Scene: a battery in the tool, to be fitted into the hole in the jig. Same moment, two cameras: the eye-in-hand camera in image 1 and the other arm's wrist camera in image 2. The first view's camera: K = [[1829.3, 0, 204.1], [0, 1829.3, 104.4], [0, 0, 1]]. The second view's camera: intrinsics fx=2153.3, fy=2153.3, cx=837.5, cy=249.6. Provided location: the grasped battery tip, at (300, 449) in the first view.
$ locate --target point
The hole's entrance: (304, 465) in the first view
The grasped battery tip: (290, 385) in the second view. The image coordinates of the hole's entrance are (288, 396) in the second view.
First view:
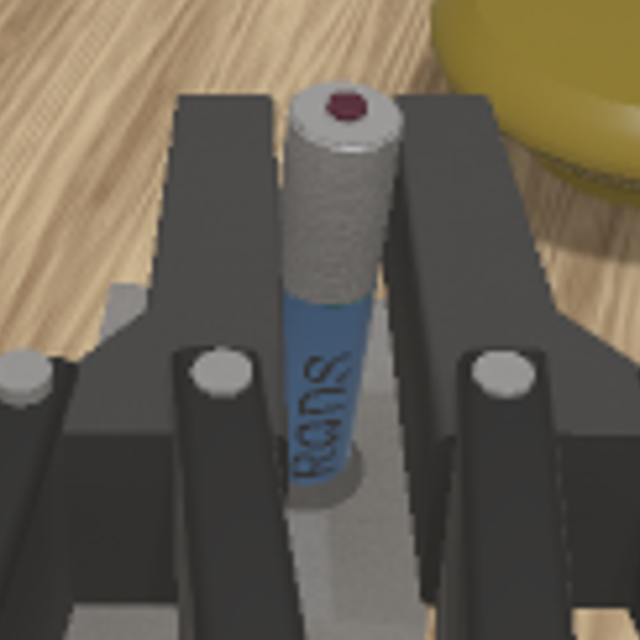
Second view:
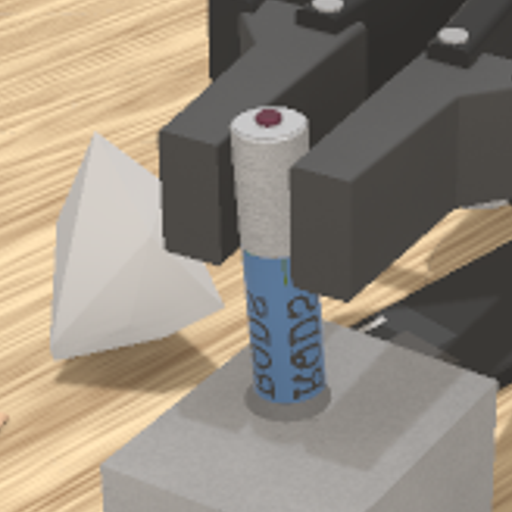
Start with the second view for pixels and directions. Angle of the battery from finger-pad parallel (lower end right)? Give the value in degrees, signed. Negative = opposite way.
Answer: 4
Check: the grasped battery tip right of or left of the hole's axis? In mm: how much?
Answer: Right, 0.4 mm
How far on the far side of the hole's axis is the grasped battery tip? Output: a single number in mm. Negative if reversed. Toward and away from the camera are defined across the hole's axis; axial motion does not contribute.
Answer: -0.4
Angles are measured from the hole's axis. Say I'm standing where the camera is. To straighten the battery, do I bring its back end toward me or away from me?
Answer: Toward
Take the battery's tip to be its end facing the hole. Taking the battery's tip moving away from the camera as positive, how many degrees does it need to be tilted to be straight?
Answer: 2°
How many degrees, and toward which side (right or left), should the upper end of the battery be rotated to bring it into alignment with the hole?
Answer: 3° to the right
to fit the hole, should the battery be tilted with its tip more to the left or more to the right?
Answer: left
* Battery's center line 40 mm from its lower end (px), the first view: (341, 147)
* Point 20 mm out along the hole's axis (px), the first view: (310, 324)
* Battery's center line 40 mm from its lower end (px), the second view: (271, 147)
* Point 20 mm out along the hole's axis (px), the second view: (286, 285)
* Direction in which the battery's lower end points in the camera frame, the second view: [-0.06, 0.86, 0.50]
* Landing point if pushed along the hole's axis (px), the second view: (290, 398)
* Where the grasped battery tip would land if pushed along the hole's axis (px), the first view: (299, 464)
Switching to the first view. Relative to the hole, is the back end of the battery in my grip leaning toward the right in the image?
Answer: Yes
